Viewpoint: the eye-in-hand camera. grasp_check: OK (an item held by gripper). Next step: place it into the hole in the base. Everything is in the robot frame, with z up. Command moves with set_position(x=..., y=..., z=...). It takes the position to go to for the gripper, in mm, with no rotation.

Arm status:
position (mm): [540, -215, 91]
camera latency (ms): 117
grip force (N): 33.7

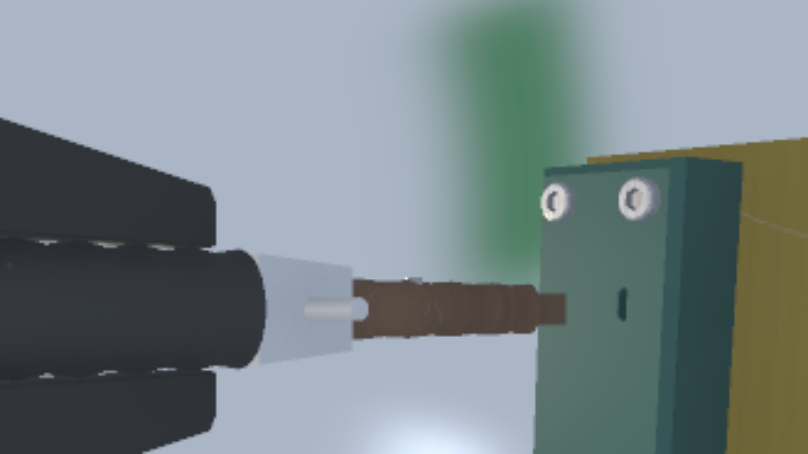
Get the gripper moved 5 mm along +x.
set_position(x=545, y=-215, z=91)
